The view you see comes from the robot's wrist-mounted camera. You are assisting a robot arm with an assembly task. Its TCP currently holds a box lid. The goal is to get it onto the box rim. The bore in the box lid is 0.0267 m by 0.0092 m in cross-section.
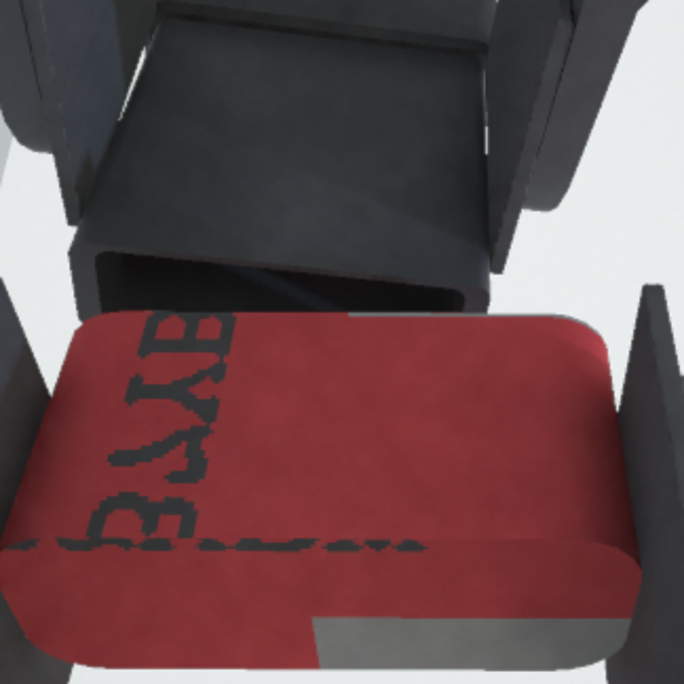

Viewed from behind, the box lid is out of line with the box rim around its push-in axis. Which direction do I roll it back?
Clockwise

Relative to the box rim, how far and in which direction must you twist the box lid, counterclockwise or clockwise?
Twist it 8° clockwise.

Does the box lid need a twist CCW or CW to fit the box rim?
It needs an 8° twist CW.

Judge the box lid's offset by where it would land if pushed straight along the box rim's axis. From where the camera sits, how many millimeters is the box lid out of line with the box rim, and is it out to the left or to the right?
4.2 mm, to the right

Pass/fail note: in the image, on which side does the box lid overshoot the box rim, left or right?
Right

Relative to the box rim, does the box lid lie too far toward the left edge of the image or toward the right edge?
It lies too far toward the right edge.
